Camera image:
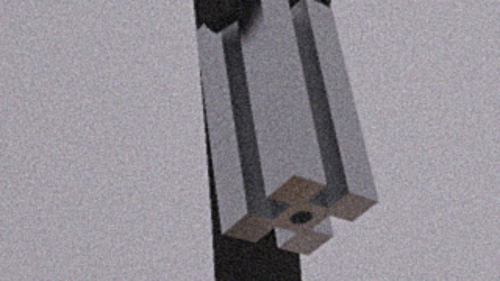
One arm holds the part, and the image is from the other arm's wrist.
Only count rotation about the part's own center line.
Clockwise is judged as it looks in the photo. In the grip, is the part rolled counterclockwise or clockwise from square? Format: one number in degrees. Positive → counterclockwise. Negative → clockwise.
13
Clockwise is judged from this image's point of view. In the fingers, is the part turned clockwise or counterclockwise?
counterclockwise
